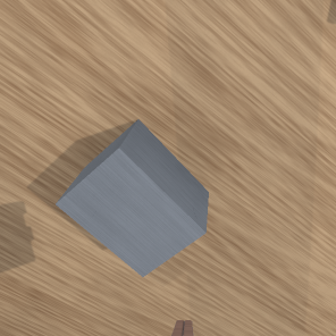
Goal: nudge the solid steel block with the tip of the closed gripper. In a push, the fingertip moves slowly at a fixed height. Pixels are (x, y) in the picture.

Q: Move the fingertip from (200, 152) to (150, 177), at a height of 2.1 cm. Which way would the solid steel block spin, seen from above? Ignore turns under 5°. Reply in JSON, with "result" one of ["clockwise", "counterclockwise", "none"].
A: {"result": "counterclockwise"}
